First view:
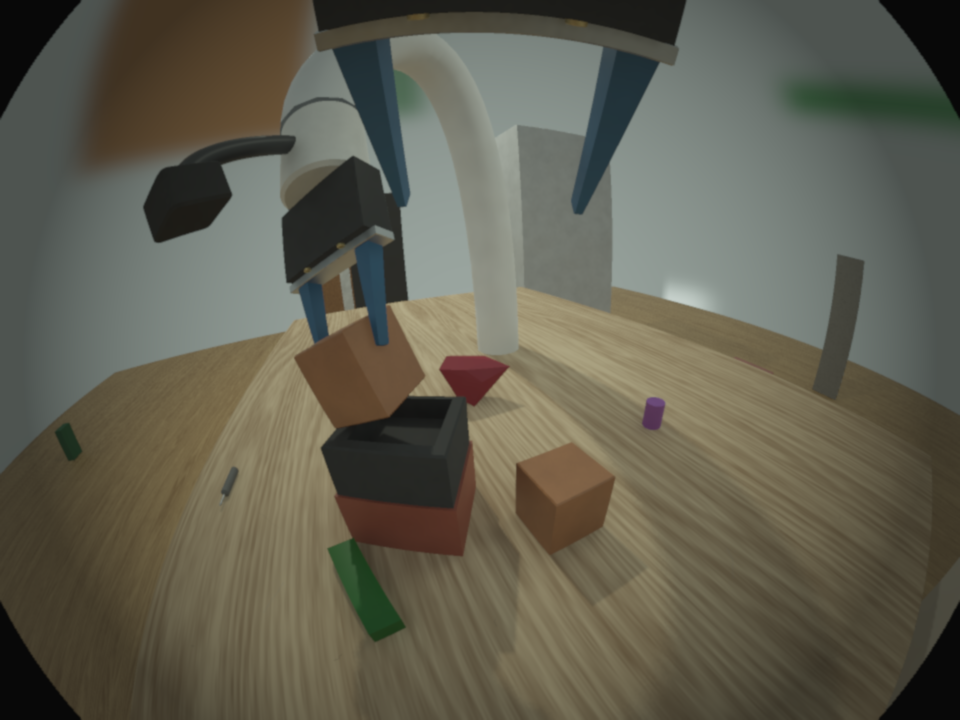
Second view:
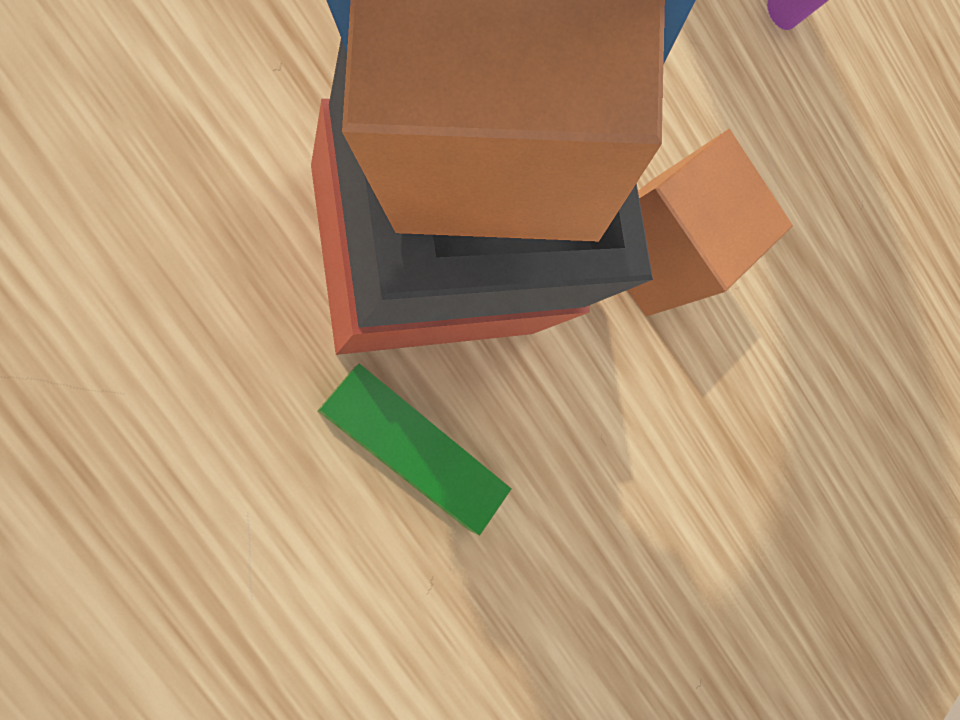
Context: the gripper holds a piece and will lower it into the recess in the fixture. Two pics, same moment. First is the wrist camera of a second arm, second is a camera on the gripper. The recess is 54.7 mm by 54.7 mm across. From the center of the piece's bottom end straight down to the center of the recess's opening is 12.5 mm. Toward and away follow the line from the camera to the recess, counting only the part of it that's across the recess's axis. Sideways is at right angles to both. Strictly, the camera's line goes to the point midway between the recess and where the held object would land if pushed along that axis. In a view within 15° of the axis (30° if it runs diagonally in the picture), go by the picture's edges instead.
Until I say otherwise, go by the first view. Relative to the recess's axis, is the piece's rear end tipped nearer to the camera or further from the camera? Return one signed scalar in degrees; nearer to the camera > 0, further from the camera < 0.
-10
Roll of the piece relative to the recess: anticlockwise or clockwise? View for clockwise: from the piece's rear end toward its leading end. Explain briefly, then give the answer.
Across its leading end, its midline runs from (357,409) to (408,395)
Matched to the recess, that would run from (353,413) to (410,392)
So it's rolled about 11° clockwise
Answer: clockwise
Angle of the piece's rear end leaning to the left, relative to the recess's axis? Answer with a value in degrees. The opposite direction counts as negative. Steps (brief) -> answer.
Leading end at (380,403)
50 mm back along its center line: (341,331)
If it were straight, that would be at (367,325)
The difference has a component of 26.8 px to the left
At about 1.69 px/mm, that's 26.8 / 1.69 = 15.9 mm
Its rear end leans asin(15.9 / 50) = 19° that way, so its leading end points to the right
Answer: +19
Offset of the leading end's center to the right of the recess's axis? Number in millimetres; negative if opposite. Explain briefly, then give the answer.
Leading end at (380,403), recess at (402,418)
Gap along the axis ≈ 12.5 mm
Pushed straight in, it lands at (384,420)
Its miss has a component of 18.3 px to the left
Scale that way ≈ 1.56 px/mm
Offset = 18.3 / 1.56 = 11.7 mm
Answer: -11.7
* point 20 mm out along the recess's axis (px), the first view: (397,390)
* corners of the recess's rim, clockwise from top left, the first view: (379,397), (452,399), (434,445), (346,439)
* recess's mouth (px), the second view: (520,151)
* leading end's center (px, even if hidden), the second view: (501,140)
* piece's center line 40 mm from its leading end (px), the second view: (506,31)
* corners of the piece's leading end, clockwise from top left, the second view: (410,46), (599,53), (594,238), (400,230)
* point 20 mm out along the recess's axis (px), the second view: (555,112)
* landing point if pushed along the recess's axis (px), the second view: (483,163)
